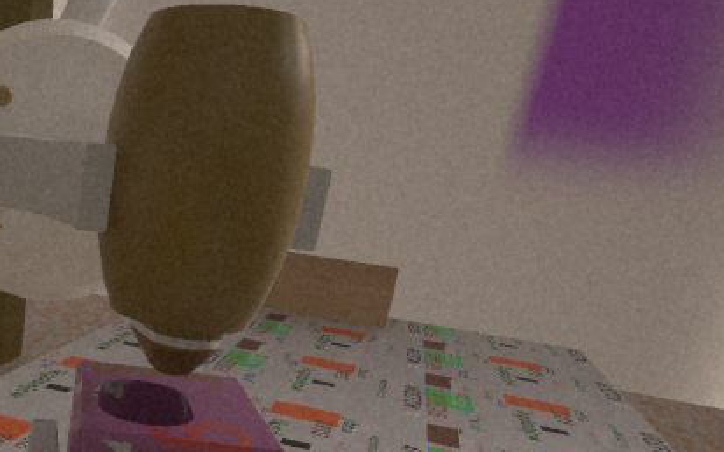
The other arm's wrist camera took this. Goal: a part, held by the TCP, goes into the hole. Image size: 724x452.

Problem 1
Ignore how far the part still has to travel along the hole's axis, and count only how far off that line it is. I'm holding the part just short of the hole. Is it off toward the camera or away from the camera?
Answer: It's off away from the camera.

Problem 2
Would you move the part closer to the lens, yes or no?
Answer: Yes

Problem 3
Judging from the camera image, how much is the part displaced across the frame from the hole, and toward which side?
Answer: 2.9 mm toward the right
